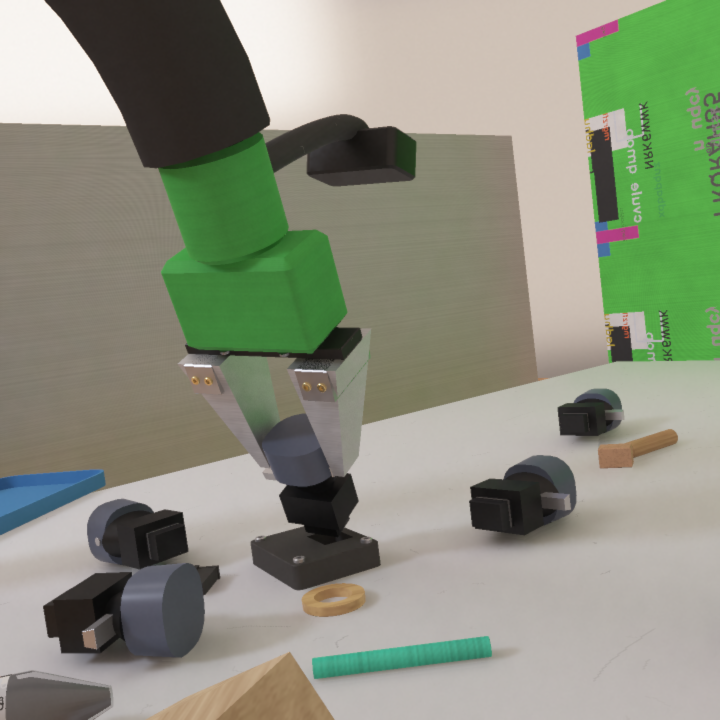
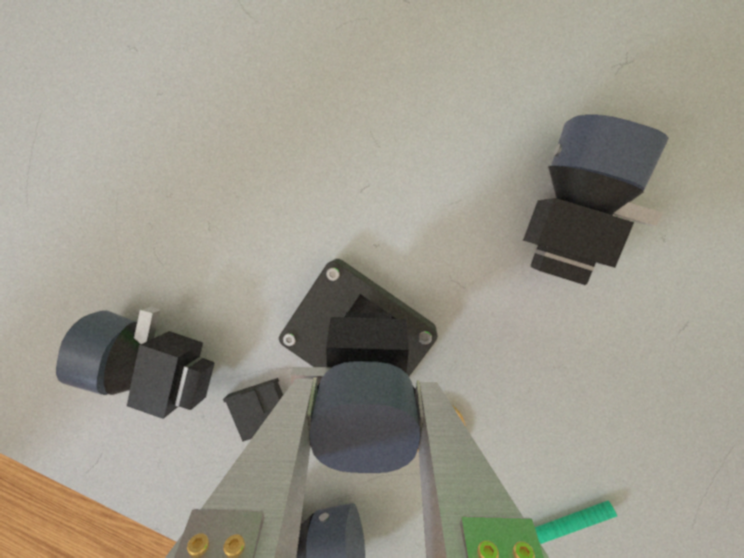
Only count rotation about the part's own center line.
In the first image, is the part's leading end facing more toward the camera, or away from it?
away
